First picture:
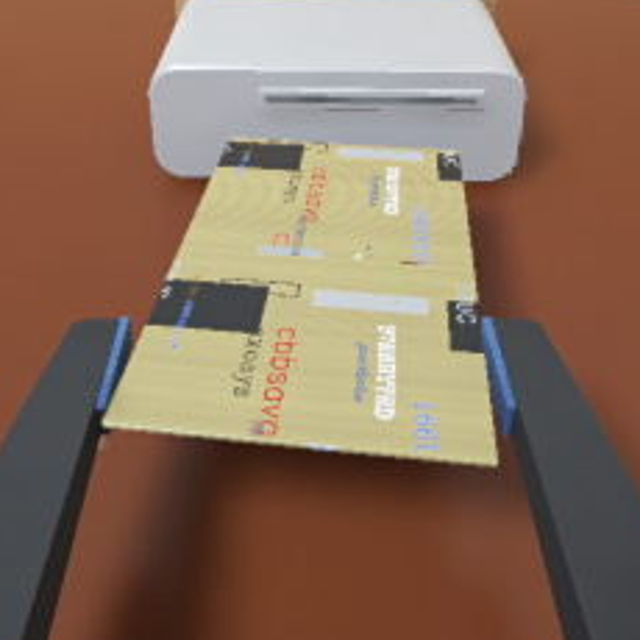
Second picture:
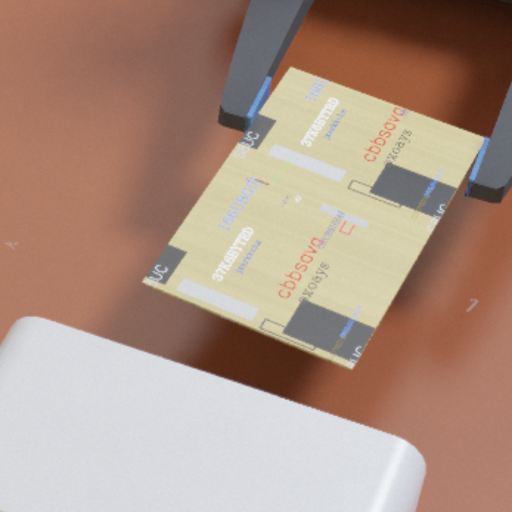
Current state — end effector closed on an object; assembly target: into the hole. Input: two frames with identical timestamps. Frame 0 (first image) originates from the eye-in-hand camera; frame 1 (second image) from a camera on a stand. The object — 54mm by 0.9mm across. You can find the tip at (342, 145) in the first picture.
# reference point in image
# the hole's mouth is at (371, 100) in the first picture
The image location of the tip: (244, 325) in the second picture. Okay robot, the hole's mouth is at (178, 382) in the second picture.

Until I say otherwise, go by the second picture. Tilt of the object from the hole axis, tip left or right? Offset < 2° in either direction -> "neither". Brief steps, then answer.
Tip at (244, 325)
50 mm back along its center line: (330, 191)
If it were straight, that would be at (310, 191)
The difference has a component of 17.2 px right
At about 4.05 px/mm, that's 17.2 / 4.05 = 4.2 mm
Its tail end leans asin(4.2 / 50) = 5° that way, so its tip points left
So: left
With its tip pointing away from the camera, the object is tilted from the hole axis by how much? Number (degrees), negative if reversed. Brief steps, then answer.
Tip at (244, 325)
50 mm back along its center line: (330, 191)
If it were straight, that would be at (310, 191)
The difference has a component of 10.4 px closer to the camera
At about 2.94 px/mm, that's 10.4 / 2.94 = 3.5 mm
Its tail end leans asin(3.5 / 50) = 4° that way, so its tip points farther from the camera
So: 4
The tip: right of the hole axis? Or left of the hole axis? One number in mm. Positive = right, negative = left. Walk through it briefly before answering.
Tip at (244, 325), hole at (178, 382)
Gap along the axis ≈ 23.0 mm
Pushed straight in, it lands at (211, 393)
Its miss has a component of 34.4 px right
Scale that way ≈ 4.42 px/mm
Offset = 34.4 / 4.42 = 7.8 mm
So: 7.8
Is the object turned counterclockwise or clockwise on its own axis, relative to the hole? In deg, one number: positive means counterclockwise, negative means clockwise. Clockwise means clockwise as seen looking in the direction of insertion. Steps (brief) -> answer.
Across its tip, its midline runs from (146, 285) to (346, 367)
Matched to the hole, that would run from (146, 285) to (346, 367)
So it's rolled about 0°
So: 0
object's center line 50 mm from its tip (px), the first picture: (321, 278)
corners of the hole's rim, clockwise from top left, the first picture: (267, 96), (475, 98), (475, 105), (267, 102)
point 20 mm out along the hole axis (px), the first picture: (375, 139)
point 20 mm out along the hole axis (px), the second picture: (208, 324)
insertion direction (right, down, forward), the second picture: [-0.41, 0.66, -0.63]
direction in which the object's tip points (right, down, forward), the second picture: [-0.50, 0.66, -0.56]
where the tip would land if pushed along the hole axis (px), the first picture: (340, 99)
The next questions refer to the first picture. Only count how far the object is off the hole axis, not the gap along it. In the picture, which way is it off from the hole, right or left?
left
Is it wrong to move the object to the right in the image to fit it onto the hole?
No
